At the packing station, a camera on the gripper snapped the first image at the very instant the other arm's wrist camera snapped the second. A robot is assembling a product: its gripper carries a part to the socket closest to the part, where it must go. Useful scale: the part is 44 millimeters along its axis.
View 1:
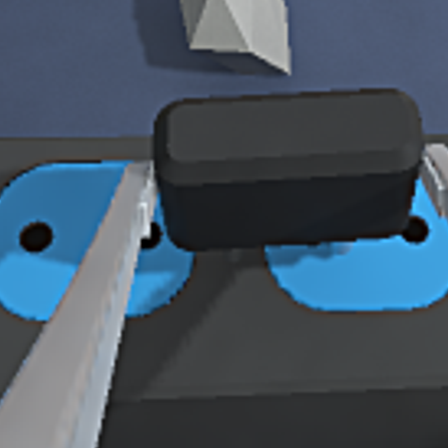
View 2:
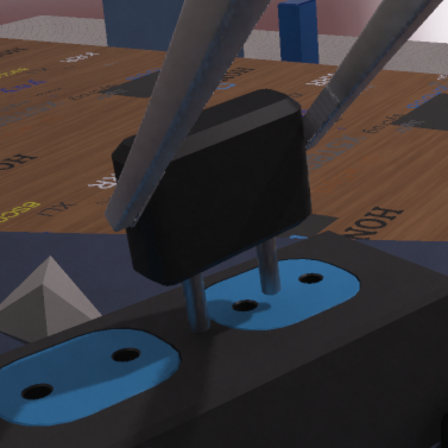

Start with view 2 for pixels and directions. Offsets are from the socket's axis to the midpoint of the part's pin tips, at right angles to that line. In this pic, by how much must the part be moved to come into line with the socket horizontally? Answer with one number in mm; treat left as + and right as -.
-9 mm

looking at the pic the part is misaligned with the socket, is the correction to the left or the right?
to the right

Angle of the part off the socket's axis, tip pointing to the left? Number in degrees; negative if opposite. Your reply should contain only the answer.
-3

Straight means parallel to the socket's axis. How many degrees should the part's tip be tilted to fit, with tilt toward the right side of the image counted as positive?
-3°

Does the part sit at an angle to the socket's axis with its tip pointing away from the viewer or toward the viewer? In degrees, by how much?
5° away

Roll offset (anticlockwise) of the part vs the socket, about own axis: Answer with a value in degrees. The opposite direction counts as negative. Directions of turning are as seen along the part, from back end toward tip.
0

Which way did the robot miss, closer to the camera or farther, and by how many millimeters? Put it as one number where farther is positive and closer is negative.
-12 mm

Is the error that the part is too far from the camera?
No
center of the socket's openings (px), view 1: (363, 230)
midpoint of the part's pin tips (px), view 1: (286, 247)
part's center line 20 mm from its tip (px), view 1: (287, 198)
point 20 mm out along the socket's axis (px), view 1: (380, 175)
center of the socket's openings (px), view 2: (278, 291)
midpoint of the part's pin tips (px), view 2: (236, 309)
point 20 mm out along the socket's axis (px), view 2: (273, 208)
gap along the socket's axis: 2 mm
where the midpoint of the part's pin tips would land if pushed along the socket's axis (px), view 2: (237, 319)
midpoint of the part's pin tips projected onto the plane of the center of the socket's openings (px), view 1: (285, 253)
